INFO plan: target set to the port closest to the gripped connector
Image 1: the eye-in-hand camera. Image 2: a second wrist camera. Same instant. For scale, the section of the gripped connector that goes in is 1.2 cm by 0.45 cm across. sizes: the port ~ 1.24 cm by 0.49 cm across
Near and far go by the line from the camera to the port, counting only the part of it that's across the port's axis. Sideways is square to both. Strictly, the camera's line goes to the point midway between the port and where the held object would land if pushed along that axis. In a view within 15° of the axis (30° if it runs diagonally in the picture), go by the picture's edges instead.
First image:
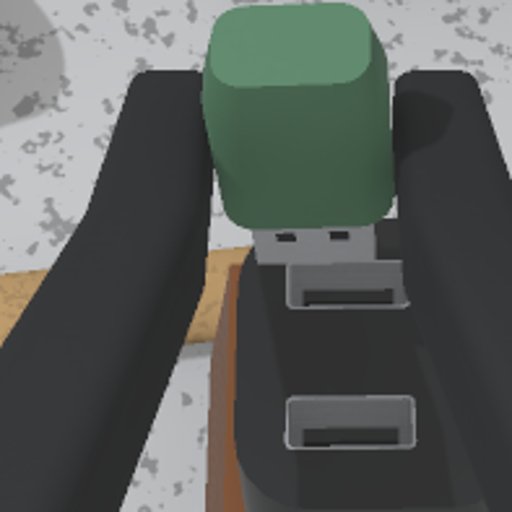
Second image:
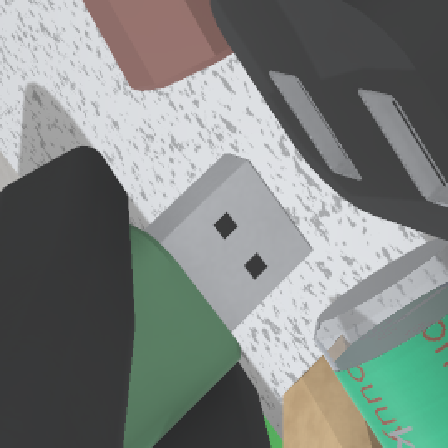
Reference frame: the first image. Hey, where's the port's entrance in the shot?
(348, 284)
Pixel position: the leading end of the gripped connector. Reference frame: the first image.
(316, 243)
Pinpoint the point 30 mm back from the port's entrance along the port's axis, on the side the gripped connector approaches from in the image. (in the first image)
(344, 136)
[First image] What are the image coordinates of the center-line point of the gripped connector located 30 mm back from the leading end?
(295, 83)
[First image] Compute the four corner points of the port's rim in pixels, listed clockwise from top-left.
(289, 263), (406, 262), (407, 304), (289, 306)
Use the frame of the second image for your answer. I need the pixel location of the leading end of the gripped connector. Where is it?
(270, 200)
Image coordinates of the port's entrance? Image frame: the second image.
(315, 125)
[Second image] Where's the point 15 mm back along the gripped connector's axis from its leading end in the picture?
(159, 308)
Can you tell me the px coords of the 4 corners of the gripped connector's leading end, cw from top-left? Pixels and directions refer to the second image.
(225, 150), (249, 158), (315, 250), (290, 240)
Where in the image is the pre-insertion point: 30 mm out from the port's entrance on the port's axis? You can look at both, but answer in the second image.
(83, 334)
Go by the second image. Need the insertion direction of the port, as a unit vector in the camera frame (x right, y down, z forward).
[0.74, -0.61, 0.26]
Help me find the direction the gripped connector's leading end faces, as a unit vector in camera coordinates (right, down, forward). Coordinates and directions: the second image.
[0.73, -0.64, 0.25]
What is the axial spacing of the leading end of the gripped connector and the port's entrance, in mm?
8 mm
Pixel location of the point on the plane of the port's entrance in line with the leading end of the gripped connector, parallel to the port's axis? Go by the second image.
(327, 149)
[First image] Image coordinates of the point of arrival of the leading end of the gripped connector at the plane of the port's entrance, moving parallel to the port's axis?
(318, 278)
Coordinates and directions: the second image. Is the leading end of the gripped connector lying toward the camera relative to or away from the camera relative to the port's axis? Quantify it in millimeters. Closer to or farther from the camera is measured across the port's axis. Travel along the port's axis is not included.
away, 2 mm
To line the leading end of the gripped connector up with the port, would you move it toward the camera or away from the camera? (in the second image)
toward
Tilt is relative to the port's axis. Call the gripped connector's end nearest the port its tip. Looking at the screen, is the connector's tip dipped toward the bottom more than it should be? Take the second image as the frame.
No
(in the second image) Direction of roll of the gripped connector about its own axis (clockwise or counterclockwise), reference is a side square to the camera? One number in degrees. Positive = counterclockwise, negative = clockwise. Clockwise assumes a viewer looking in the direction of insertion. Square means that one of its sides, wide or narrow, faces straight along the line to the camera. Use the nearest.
-29
